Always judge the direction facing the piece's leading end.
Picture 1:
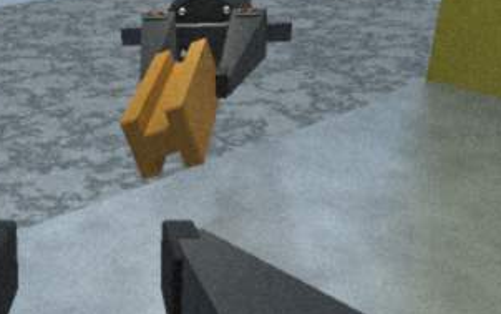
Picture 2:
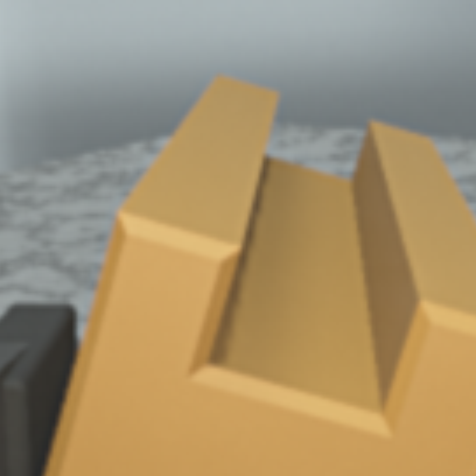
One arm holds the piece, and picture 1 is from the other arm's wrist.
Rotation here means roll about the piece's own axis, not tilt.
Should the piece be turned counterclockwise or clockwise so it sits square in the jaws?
clockwise
